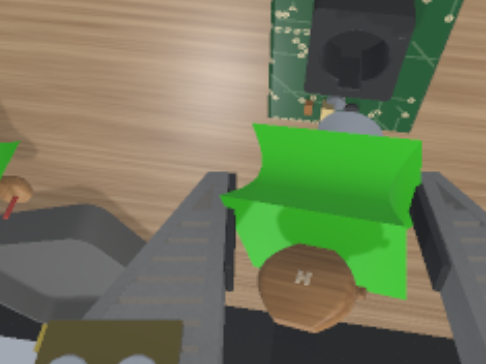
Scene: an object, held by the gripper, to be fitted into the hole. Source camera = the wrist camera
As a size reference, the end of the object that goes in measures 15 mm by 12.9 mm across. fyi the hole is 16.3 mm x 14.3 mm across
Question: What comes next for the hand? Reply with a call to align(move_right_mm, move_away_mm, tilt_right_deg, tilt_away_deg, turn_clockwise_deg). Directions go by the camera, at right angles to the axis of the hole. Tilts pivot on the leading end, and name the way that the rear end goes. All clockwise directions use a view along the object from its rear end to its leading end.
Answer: align(0.2, -3.9, 11, 2, 14)
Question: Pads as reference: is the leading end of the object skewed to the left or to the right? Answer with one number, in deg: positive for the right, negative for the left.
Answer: 19
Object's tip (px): (351, 133)
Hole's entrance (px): (354, 58)
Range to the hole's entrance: 10.7 cm
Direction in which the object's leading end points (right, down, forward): [0.33, -0.76, 0.56]
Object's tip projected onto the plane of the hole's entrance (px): (353, 72)
